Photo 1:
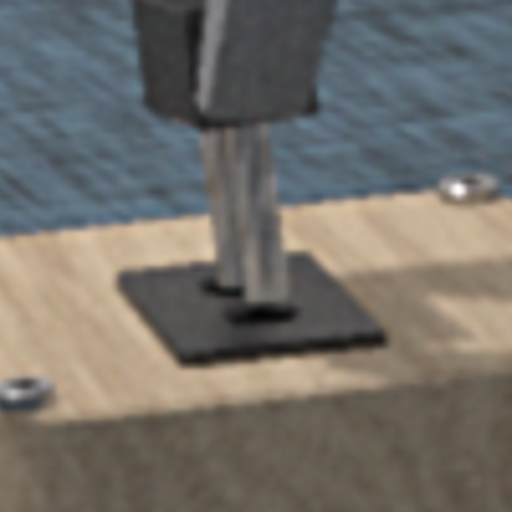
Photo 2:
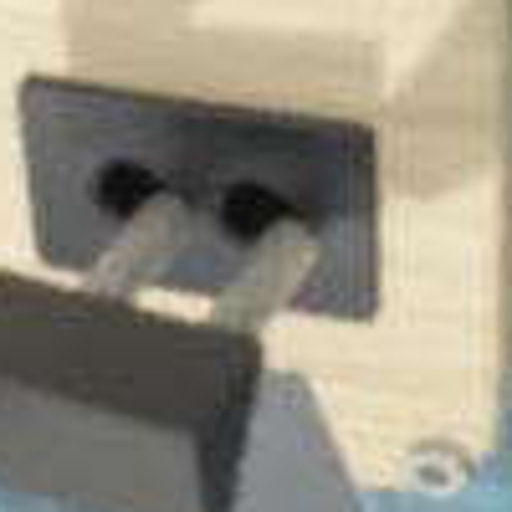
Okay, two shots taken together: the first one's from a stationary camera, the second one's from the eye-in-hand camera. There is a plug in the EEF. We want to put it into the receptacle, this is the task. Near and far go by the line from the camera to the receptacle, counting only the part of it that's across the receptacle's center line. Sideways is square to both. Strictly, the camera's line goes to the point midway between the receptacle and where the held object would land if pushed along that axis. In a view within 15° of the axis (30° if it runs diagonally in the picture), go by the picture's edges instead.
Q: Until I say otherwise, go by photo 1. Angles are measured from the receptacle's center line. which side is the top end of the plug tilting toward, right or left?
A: left

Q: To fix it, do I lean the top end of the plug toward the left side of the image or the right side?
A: Right side

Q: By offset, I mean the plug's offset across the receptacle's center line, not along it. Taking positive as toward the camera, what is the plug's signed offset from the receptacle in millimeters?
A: +4.4 mm

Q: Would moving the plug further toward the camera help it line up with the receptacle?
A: No

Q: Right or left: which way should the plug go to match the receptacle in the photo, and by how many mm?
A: Left, 0.9 mm

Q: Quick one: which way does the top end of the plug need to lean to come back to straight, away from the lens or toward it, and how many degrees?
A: Toward the lens, 7°
